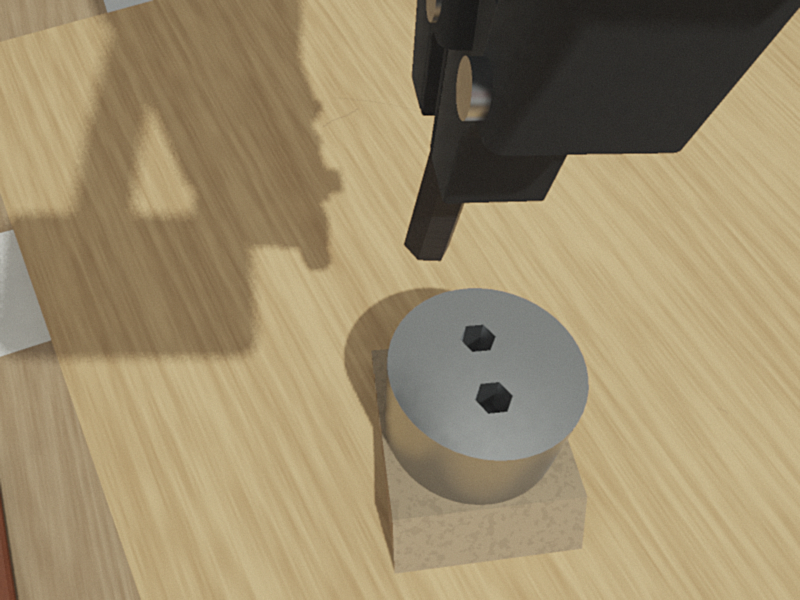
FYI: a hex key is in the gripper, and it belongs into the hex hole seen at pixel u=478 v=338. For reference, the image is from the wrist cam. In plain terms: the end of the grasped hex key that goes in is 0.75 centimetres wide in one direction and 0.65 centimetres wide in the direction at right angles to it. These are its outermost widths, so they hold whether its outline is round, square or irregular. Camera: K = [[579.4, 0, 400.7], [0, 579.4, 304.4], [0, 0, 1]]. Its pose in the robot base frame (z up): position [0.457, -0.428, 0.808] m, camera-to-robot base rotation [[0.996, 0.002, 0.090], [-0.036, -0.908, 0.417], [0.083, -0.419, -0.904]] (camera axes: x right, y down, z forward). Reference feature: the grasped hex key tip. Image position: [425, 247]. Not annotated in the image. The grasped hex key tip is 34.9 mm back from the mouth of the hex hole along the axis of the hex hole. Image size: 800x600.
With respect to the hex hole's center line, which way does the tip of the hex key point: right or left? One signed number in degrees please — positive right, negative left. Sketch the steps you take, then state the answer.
Tip at [425, 247]
10 mm back along its center line: [440, 200]
If it were straight, that would be at [431, 199]
The difference has a component of 9.3 px right
At about 6.82 px/mm, that's 9.3 / 6.82 = 1.4 mm
Its rear end leans asin(1.4 / 10) = 8° that way, so its tip points left
Final answer: -8
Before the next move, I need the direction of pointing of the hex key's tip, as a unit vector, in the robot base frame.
[-0.12, -0.23, -0.97]
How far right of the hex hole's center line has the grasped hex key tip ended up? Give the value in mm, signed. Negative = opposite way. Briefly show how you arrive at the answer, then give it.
Tip at [425, 247], hex hole at [478, 338]
Gap along the axis ≈ 34.9 mm
Pushed straight in, it lands at [411, 365]
Its miss has a component of 60.1 px left
Scale that way ≈ 4.75 px/mm
Offset = 60.1 / 4.75 = 12.7 mm
Final answer: -12.7
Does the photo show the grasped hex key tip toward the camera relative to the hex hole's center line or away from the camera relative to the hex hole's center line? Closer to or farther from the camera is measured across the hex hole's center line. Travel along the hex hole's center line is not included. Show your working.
Tip at [425, 247], hex hole at [478, 338]
Gap along the axis ≈ 34.9 mm
Pushed straight in, it lands at [411, 365]
Its miss has a component of 40.4 px toward the camera
Scale that way ≈ 3.9 px/mm
Offset = 40.4 / 3.9 = 10.4 mm
Final answer: Toward
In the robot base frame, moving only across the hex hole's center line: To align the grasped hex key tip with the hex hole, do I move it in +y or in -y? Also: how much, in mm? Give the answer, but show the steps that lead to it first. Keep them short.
Move right ≈ 12.6 mm, along [0.96, -0.25, 0.08]
Move away from the camera ≈ 10.3 mm, along [0.26, 0.94, -0.22]
y: 12.6 × -0.25 + 10.3 × 0.94 = 6.5 mm
Final answer: +y, 6.5 mm
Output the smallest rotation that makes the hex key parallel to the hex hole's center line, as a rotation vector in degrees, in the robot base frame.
[0, -8, 2]
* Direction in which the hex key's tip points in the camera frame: [-0.19, 0.61, 0.77]
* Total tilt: 8°
